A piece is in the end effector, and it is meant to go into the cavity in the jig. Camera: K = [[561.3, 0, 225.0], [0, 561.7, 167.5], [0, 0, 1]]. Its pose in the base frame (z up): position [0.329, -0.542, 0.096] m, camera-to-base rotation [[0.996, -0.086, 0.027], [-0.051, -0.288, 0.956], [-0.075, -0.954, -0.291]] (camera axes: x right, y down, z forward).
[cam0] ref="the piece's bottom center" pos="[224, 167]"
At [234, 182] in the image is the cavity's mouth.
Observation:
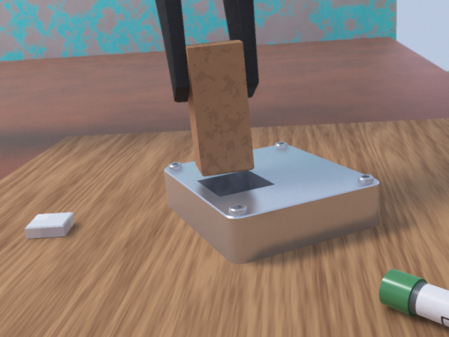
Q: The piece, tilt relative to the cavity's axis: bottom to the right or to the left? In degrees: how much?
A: 1° right
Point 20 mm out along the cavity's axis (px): [231, 137]

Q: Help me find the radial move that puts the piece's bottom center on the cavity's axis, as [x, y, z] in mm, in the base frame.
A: [4.0, -5.1, 0.0]

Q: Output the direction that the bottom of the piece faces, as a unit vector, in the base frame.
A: [0.02, -0.06, -1.00]
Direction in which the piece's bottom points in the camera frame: [0.10, 0.97, 0.24]
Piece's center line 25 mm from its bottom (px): [218, 111]

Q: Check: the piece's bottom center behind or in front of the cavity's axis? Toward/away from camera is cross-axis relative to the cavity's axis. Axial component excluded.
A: Behind

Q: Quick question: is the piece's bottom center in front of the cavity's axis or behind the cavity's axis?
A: Behind
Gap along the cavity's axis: 5 mm

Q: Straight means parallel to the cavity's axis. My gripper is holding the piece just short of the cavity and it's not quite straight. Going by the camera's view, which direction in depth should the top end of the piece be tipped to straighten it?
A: Toward the camera

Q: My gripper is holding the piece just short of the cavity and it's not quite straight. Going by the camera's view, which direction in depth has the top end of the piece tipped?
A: Away from the camera
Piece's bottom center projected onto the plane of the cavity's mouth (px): [224, 179]

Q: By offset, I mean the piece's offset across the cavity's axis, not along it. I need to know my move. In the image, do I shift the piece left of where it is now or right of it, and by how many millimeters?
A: Right of it, 4 mm

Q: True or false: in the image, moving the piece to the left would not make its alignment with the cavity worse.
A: False
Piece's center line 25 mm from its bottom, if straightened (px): [219, 111]

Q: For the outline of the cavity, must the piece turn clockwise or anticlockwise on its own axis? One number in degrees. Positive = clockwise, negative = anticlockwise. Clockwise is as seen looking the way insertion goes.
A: -14
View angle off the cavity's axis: 72°

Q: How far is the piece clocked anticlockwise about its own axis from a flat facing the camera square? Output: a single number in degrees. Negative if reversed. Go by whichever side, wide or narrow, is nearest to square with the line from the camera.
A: 9

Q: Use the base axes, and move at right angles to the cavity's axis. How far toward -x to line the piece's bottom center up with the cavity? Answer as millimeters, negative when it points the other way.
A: -4
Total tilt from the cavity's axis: 4°
